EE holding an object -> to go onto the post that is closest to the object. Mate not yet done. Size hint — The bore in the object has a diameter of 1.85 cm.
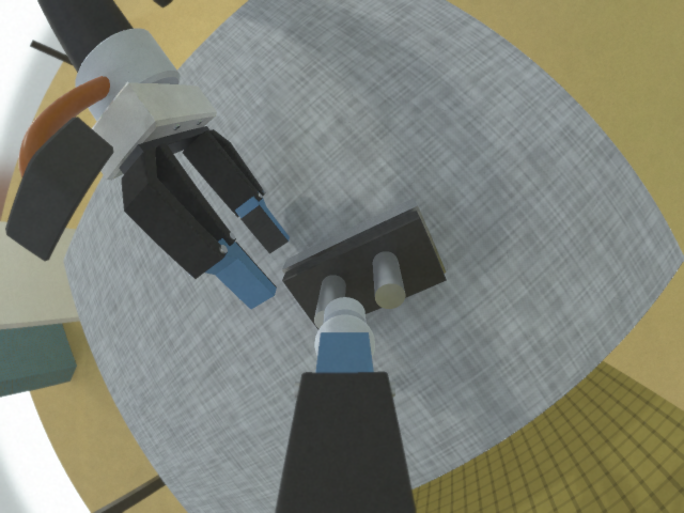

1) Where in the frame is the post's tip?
[328, 321]
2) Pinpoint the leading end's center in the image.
[344, 314]
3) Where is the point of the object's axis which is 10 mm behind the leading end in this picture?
[344, 324]
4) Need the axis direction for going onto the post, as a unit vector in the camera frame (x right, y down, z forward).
[0.06, -0.45, 0.89]
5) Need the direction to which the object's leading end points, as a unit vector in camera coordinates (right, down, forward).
[0.00, -0.38, 0.92]
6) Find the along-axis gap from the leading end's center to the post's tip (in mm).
2.5 mm
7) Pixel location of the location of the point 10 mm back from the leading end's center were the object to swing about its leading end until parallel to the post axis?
[343, 325]
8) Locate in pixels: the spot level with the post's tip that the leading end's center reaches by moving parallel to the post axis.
[344, 311]
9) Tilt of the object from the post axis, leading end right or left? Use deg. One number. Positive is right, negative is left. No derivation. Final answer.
-3
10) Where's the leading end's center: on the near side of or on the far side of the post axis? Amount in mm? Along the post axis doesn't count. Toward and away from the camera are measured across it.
near side, 8.4 mm
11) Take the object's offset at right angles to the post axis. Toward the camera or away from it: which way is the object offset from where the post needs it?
Toward
